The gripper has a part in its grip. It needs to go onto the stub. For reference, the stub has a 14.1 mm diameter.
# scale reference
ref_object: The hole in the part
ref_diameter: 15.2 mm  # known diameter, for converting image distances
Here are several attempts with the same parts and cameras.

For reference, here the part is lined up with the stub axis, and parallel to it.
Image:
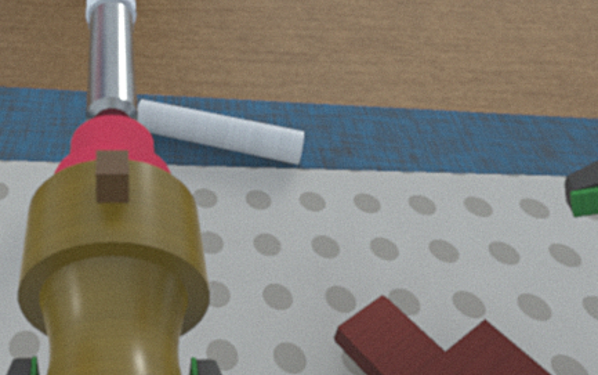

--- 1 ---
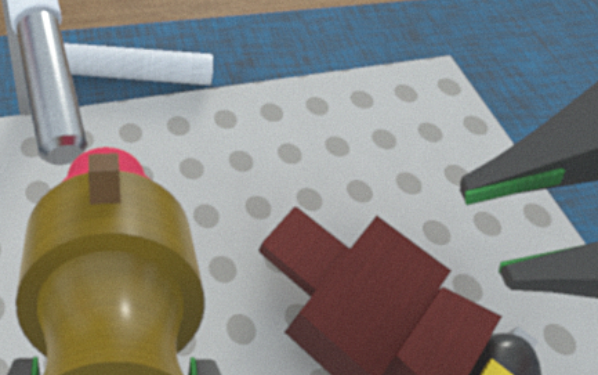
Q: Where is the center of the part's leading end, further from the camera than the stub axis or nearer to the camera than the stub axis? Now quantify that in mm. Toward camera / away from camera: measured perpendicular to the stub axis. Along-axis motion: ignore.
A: Nearer, 0.8 mm
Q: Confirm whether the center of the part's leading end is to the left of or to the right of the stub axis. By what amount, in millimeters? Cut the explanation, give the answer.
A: Right, 9.4 mm
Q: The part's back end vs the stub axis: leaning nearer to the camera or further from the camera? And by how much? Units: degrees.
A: Nearer, 27 deg

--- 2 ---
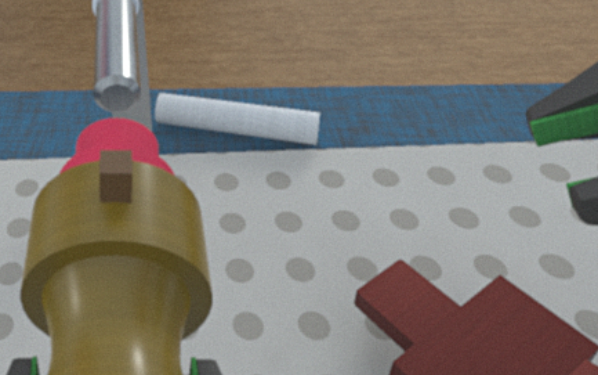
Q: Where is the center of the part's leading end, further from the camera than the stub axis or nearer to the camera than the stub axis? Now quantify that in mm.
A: Nearer, 3.2 mm
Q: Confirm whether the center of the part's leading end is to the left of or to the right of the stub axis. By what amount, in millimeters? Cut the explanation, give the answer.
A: Left, 0.2 mm
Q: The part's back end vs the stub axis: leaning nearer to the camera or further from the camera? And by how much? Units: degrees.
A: 0 deg

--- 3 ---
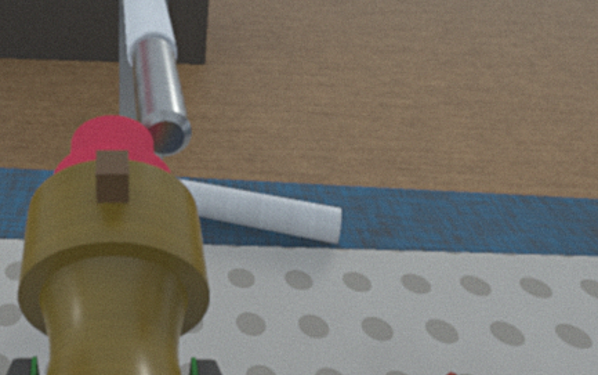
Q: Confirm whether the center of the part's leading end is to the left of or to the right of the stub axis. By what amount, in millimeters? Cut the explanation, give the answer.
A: Left, 13.7 mm
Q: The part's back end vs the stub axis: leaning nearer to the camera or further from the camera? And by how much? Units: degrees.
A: Further, 12 deg

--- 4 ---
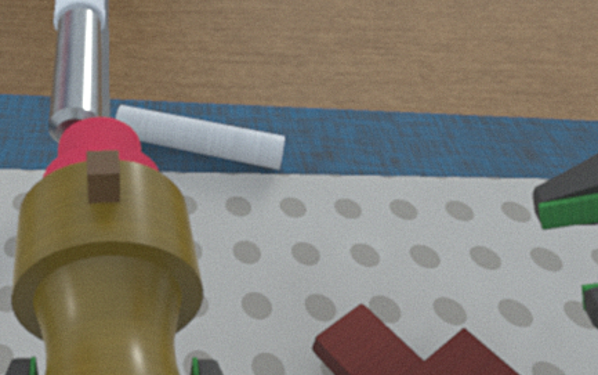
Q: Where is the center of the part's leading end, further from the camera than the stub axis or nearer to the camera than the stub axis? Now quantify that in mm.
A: Further, 1.7 mm
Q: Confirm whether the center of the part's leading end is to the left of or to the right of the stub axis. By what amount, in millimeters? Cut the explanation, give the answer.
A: Right, 6.3 mm
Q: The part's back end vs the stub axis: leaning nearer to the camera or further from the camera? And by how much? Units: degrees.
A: Nearer, 1 deg

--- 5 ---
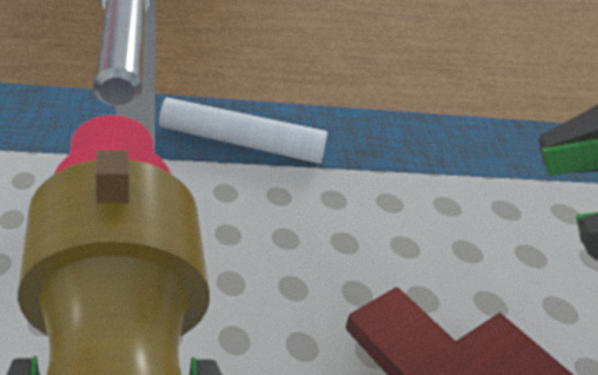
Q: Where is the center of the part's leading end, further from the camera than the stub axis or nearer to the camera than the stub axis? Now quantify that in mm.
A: 0.0 mm
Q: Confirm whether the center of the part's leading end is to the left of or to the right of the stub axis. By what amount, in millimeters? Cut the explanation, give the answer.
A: 0.0 mm
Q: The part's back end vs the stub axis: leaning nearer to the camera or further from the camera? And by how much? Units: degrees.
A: Further, 2 deg

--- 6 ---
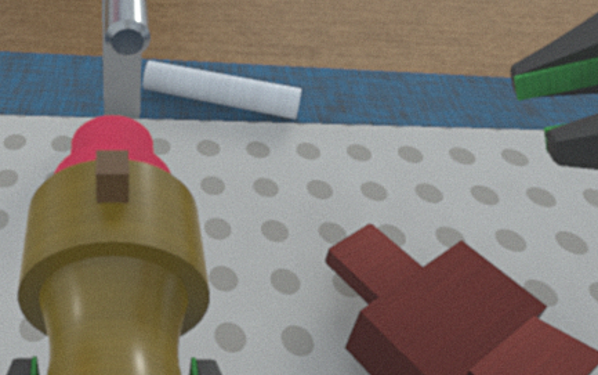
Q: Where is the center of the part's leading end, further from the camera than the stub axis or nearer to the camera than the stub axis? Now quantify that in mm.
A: Further, 3.1 mm
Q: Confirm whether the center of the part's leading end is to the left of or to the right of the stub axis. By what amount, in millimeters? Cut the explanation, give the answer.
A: Left, 4.7 mm
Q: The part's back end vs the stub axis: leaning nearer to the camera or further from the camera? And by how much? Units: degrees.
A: 0 deg

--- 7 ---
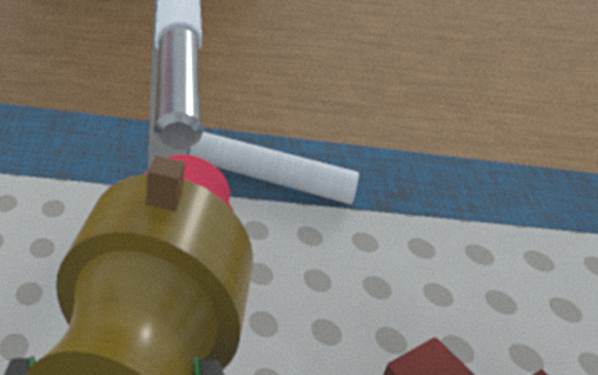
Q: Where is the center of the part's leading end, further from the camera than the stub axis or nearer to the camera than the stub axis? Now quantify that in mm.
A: Further, 0.8 mm
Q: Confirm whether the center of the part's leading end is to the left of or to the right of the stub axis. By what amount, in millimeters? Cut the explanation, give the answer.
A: Right, 2.9 mm
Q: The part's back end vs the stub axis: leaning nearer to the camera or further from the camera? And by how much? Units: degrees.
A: Nearer, 10 deg
